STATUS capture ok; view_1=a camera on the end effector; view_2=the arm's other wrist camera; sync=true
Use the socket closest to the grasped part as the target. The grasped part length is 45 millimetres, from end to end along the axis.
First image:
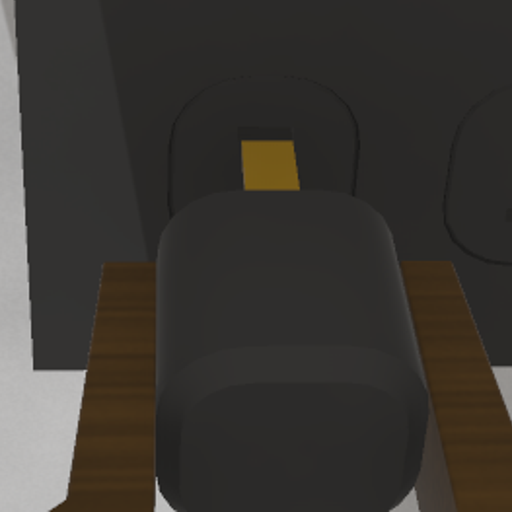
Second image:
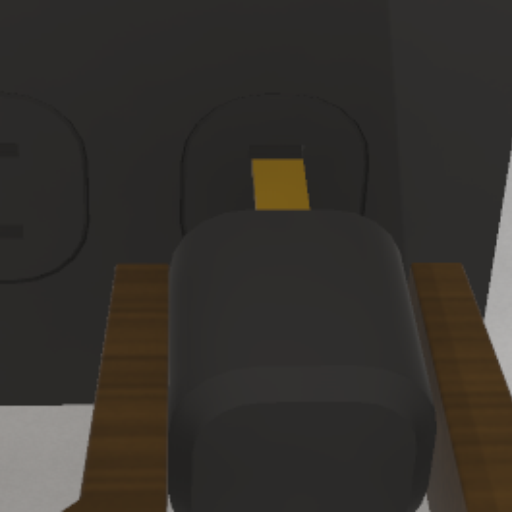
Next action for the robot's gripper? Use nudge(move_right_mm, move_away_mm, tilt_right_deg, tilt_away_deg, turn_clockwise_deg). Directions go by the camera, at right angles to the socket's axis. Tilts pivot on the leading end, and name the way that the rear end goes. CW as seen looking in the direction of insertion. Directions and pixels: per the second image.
nudge(0.0, 0.0, 0, 0, 0)
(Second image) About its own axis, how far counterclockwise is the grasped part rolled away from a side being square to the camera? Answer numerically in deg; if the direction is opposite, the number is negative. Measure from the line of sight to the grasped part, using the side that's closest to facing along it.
-7
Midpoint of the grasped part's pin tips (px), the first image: (264, 186)
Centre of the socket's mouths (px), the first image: (263, 175)
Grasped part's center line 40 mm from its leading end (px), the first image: (289, 423)
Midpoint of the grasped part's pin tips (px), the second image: (274, 203)
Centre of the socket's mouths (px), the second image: (273, 192)
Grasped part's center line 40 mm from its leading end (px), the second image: (299, 441)
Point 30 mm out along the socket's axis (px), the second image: (290, 355)
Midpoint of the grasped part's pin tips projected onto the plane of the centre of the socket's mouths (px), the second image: (273, 193)
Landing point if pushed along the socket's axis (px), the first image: (263, 175)
